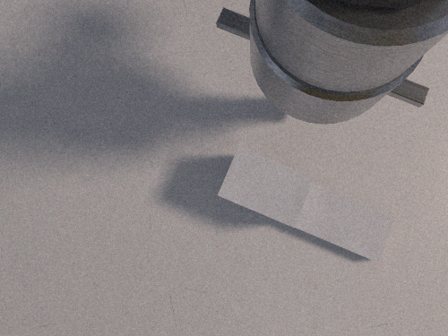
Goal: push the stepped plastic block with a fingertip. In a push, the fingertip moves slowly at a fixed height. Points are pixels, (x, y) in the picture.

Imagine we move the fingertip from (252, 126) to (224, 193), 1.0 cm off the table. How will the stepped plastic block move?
It slides, and turns counterclockwise by about 35° (seen from above).
